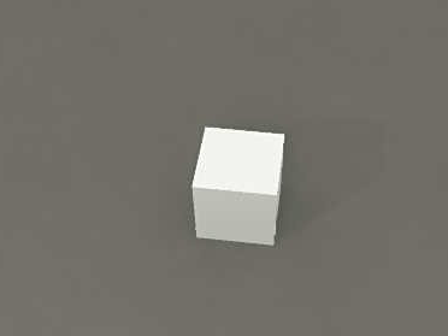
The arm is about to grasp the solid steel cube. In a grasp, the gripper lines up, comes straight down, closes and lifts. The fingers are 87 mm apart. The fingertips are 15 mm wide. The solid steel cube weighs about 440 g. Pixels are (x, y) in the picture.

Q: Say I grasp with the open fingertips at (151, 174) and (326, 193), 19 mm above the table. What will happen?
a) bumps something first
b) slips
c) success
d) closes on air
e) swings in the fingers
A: c
